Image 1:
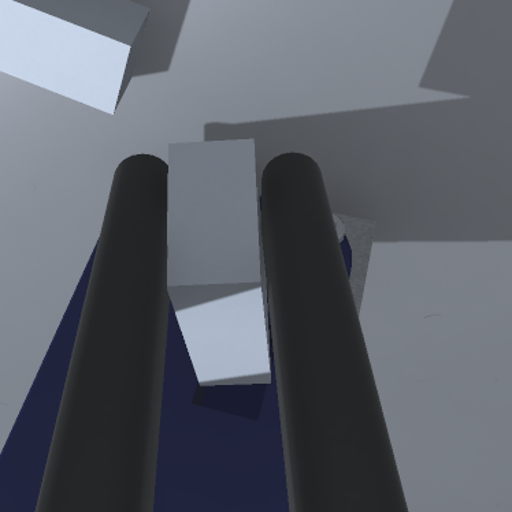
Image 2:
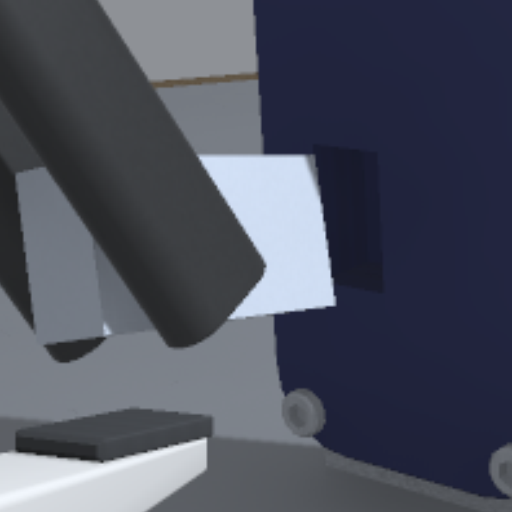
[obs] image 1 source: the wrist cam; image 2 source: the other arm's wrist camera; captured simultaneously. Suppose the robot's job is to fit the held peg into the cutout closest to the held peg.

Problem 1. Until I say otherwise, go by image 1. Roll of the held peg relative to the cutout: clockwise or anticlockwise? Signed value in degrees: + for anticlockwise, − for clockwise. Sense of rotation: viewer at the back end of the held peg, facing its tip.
16
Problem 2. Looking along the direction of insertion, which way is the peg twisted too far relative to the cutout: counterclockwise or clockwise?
counterclockwise
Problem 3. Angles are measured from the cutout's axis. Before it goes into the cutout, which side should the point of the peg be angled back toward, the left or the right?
It should be angled back toward the left.
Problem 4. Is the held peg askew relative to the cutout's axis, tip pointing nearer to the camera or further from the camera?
further
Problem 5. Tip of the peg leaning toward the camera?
No
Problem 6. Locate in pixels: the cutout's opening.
[239, 359]
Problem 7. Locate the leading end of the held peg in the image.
[233, 323]
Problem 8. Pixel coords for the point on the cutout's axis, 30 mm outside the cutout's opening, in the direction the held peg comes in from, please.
[241, 248]
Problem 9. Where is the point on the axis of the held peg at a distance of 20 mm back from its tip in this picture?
[223, 270]
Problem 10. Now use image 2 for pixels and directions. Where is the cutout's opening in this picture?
[348, 218]
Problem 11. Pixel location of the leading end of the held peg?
[292, 235]
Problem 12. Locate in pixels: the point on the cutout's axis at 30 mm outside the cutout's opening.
[180, 280]
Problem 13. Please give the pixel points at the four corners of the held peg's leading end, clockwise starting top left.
[250, 169], [314, 154], [335, 305], [270, 314]
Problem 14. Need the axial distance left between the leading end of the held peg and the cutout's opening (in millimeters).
11.6
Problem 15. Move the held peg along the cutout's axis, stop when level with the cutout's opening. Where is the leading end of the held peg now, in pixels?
[352, 213]
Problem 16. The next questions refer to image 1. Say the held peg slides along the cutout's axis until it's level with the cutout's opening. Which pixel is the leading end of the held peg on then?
[233, 362]
